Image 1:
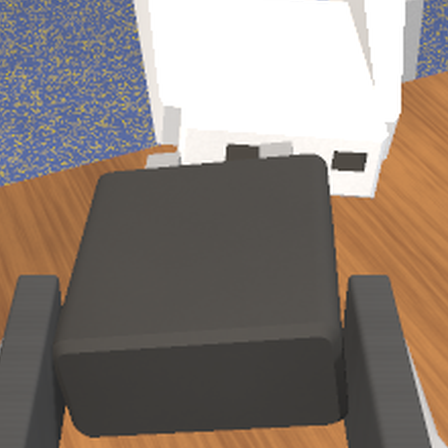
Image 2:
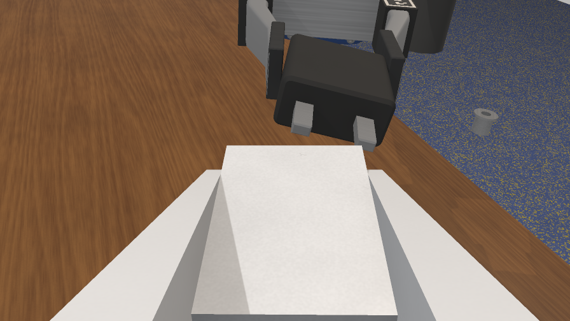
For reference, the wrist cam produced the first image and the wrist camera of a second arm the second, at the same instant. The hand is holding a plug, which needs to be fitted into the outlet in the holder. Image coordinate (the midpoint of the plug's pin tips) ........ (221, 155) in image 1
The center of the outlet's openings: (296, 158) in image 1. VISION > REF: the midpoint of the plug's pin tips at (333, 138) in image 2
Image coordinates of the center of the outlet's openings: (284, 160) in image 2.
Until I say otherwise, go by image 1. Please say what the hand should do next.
Swing the plug's rear end 4 deg right, pivoting on its tip. Roll it 14 deg clockwise, as seen from its rear end. Shift the plug 14.9 mm right and 7.1 mm away from the camera. Then slide it straight in.

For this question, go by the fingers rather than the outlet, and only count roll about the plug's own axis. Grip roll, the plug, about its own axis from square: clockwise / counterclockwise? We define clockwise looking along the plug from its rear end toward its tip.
Counterclockwise
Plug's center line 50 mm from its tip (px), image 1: (204, 336)
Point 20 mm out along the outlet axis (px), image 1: (304, 217)
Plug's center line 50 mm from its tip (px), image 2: (333, 75)
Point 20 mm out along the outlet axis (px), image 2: (285, 129)
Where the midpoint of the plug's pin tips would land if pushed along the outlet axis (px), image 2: (335, 149)
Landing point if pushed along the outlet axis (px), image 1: (220, 135)

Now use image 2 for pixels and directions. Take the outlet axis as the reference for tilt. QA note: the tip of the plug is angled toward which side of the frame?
Left
